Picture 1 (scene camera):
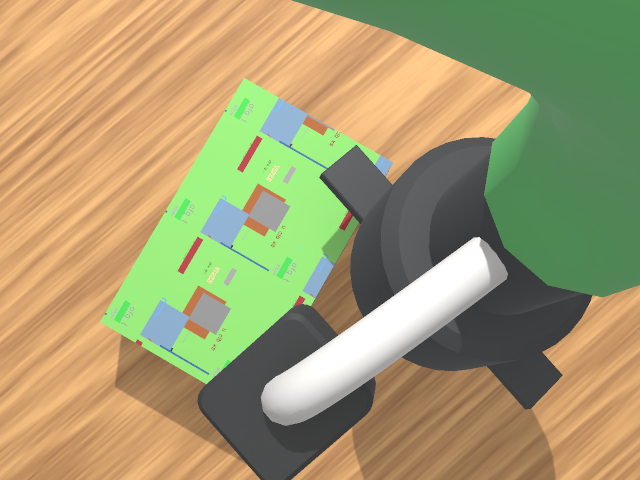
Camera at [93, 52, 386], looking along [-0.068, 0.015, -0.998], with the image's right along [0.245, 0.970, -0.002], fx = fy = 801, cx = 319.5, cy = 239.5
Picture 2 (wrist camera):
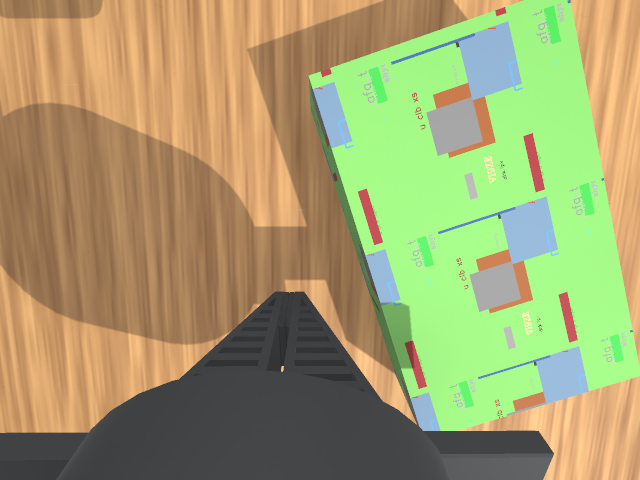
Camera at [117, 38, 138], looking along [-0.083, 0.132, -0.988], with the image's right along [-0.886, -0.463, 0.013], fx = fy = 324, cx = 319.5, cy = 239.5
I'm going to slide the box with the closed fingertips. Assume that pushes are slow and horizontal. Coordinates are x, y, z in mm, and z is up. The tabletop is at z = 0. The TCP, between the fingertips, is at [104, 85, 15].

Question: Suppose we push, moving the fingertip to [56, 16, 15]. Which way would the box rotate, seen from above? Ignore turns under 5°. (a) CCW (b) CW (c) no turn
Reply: c

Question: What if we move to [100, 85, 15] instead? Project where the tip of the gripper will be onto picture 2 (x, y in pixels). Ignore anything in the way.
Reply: [299, 315]

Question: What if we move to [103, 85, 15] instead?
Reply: [292, 311]
